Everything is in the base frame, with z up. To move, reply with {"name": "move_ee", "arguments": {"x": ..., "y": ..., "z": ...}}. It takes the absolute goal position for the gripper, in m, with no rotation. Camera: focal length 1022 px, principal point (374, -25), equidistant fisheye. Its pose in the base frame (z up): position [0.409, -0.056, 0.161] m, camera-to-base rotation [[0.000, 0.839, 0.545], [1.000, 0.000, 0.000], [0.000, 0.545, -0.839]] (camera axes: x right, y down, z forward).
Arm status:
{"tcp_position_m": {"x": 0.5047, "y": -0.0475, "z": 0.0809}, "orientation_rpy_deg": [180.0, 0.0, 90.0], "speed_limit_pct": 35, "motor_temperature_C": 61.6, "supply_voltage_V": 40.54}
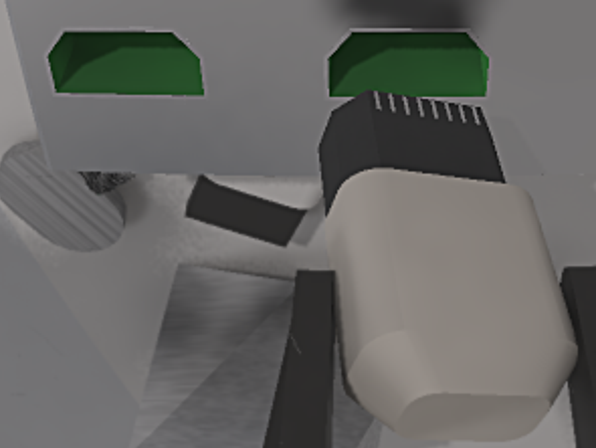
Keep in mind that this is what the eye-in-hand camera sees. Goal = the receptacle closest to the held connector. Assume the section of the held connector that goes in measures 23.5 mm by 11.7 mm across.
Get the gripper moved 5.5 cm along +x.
{"name": "move_ee", "arguments": {"x": 0.5597, "y": -0.0475, "z": 0.0809}}
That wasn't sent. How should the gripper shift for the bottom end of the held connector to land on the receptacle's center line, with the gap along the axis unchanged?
{"name": "move_ee", "arguments": {"x": 0.5047, "y": -0.0474, "z": 0.0809}}
